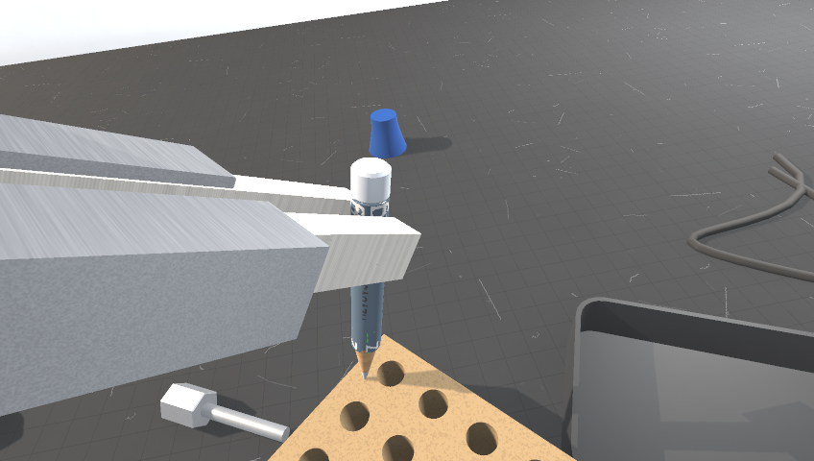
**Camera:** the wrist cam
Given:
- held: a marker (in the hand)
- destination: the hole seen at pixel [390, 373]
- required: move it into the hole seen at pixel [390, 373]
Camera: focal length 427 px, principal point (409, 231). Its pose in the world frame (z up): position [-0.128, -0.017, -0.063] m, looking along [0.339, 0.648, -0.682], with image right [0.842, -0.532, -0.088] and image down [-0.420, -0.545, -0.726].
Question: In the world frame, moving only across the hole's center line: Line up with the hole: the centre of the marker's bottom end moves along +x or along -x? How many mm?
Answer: +x, 11 mm

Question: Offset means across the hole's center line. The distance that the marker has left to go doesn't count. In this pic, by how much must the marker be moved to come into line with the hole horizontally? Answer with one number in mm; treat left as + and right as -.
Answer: -12 mm

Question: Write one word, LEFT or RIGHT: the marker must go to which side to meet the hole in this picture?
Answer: RIGHT

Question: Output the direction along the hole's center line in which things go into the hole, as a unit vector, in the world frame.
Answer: [0.00, 0.00, -1.00]

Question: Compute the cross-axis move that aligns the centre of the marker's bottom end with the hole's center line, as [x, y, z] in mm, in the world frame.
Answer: [10.8, -4.5, 0.0]

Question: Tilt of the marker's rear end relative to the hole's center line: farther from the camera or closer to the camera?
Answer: farther

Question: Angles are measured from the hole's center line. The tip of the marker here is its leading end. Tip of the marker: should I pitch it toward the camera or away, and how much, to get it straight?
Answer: Away, 4°

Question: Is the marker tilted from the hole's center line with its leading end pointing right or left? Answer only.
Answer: left

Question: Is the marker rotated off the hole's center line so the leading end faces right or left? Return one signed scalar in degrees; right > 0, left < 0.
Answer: -11

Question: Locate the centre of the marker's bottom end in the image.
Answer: (364, 378)

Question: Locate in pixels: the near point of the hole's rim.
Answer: (394, 386)

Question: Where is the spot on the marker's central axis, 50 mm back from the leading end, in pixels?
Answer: (367, 299)

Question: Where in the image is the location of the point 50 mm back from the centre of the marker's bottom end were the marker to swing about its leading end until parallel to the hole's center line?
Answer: (343, 311)

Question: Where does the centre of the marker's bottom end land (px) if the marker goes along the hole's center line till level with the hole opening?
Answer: (365, 378)
